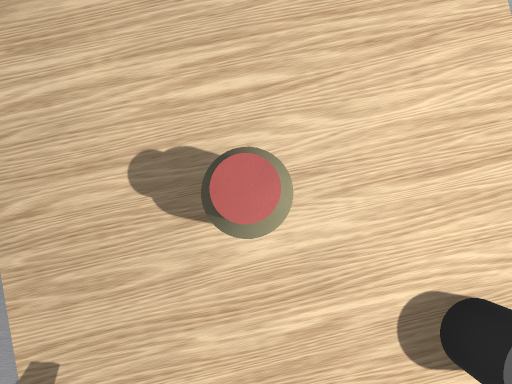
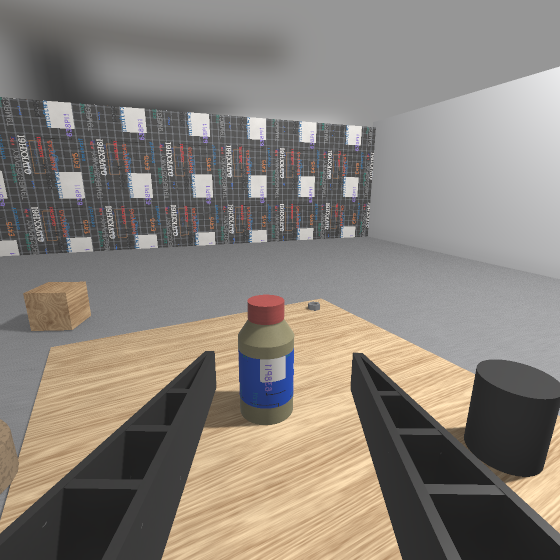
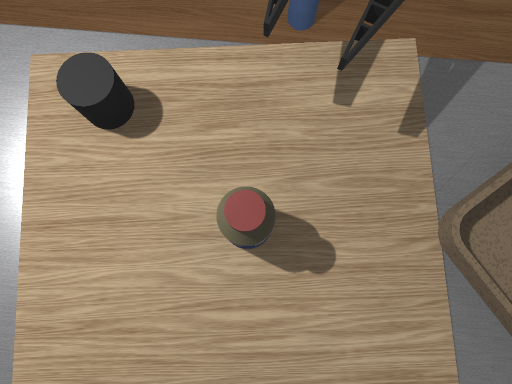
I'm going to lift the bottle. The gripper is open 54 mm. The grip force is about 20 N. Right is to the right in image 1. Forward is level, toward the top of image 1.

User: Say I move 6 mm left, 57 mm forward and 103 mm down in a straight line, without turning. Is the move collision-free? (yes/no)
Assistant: no
